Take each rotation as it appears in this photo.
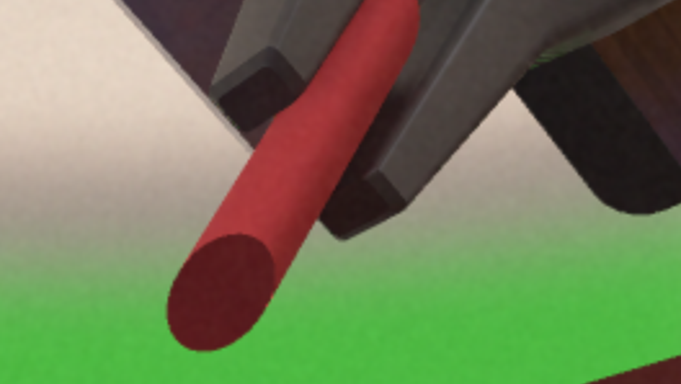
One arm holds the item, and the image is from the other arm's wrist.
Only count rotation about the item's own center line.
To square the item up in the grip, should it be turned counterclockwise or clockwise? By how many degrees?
19 degrees clockwise
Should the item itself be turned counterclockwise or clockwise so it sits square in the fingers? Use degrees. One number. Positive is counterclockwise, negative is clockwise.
-19
